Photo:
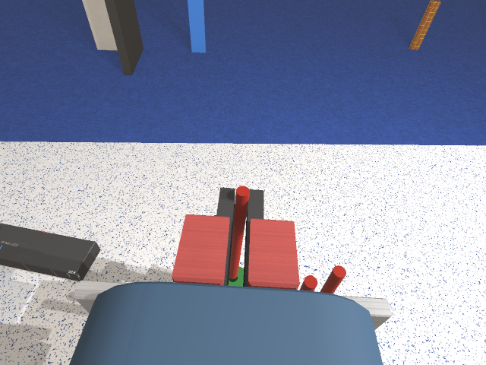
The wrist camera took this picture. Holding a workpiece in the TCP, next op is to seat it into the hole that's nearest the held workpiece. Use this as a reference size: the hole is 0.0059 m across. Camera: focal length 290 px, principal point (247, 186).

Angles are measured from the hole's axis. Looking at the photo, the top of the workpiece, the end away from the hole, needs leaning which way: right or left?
left
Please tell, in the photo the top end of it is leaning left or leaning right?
right
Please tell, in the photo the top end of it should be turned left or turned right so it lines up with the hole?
left
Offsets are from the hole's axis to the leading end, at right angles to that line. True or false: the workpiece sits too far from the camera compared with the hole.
False
